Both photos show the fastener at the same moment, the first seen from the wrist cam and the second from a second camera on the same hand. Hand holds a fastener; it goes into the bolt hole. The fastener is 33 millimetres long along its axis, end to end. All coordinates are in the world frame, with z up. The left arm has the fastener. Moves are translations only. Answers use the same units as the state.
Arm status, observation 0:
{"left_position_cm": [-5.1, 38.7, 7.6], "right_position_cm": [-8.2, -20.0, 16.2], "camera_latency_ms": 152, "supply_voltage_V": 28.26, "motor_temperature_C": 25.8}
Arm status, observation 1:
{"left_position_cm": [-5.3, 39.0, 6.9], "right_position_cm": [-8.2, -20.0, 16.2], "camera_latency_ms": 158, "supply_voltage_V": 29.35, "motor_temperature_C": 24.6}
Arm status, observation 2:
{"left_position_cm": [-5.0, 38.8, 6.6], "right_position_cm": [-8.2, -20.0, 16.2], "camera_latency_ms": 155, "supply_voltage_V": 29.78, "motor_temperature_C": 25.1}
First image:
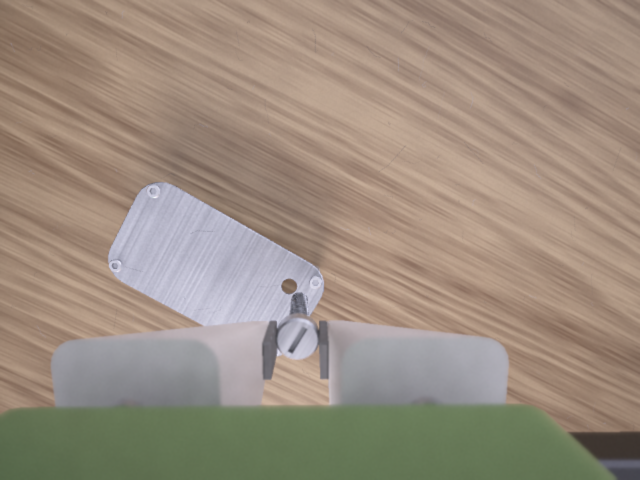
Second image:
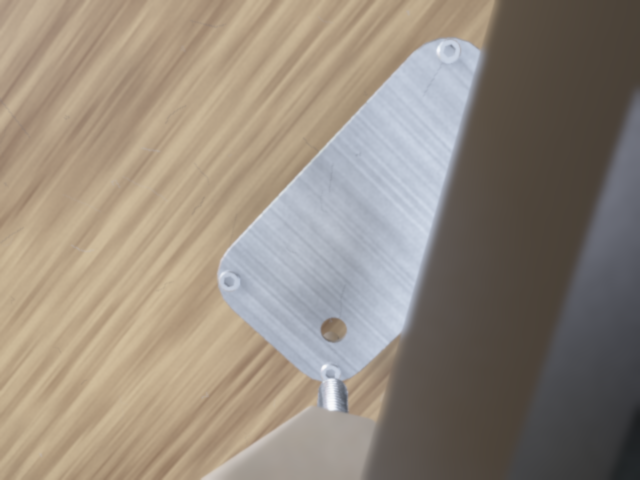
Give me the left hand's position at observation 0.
[-5.1, 38.7, 7.6]
